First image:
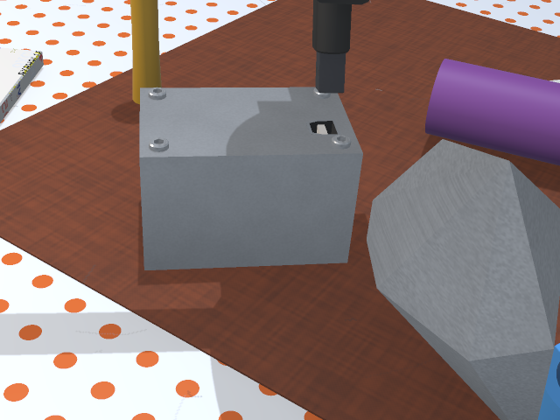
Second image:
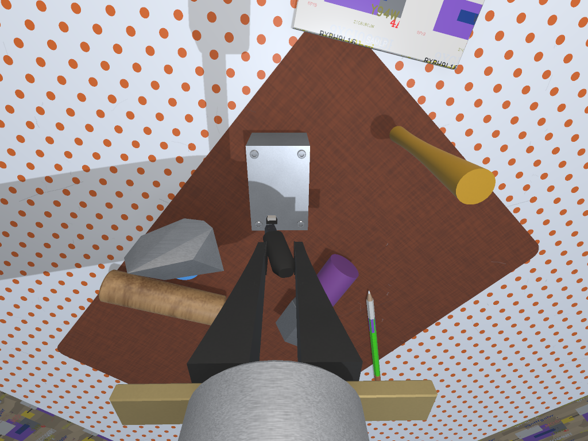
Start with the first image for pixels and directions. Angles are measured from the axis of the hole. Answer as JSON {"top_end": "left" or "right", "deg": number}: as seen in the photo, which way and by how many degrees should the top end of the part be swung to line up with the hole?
{"top_end": "right", "deg": 4}

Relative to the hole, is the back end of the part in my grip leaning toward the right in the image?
No

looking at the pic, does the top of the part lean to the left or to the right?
left

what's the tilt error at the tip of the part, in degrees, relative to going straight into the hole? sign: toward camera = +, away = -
+12°

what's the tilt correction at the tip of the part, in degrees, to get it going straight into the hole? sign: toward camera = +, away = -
-12°
